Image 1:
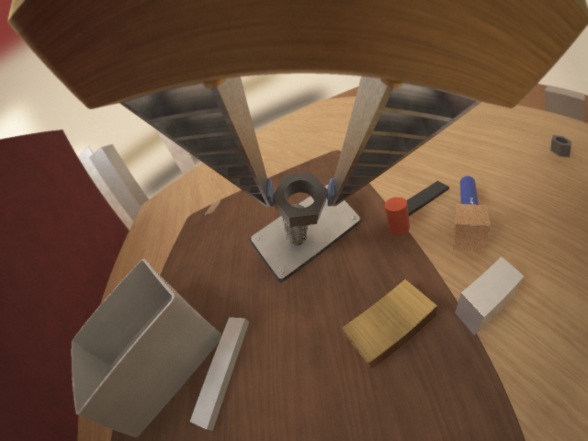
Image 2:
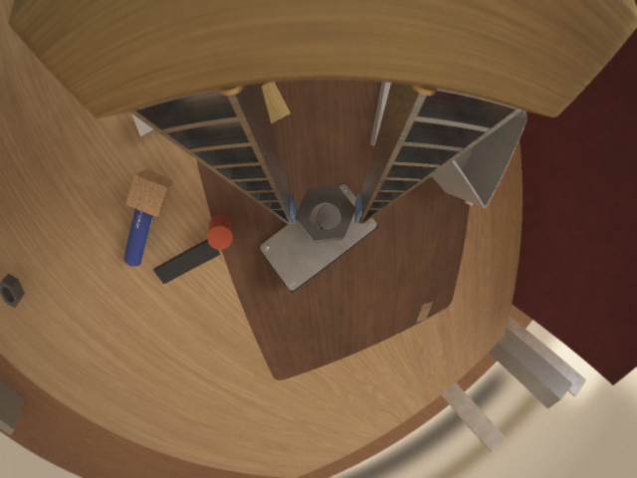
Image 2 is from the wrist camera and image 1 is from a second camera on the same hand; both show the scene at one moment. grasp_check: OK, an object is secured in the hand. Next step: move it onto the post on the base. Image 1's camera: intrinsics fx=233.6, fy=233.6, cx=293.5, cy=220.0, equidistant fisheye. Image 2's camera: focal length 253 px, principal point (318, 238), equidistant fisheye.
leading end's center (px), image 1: (300, 205)
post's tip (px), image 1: (295, 215)
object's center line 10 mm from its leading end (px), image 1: (300, 198)
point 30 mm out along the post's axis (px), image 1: (295, 196)
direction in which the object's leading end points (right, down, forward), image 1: [0.02, 0.38, 0.92]
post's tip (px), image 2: (330, 216)
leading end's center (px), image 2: (325, 217)
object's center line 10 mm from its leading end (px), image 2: (325, 214)
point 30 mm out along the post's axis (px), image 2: (331, 205)
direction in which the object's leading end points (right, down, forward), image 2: [0.02, 0.11, 0.99]
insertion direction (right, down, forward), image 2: [0.02, 0.11, 0.99]
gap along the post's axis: 1.0 cm
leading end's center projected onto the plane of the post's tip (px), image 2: (325, 220)
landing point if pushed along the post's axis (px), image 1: (300, 211)
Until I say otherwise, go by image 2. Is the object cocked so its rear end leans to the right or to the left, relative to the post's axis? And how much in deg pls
0°
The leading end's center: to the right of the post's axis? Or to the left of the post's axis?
left
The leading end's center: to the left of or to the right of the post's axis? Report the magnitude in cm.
0.4 cm left
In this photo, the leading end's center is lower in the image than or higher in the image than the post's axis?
lower
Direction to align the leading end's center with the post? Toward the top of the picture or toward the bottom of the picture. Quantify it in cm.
0.3 cm up
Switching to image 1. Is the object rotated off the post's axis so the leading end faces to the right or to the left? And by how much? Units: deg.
0°
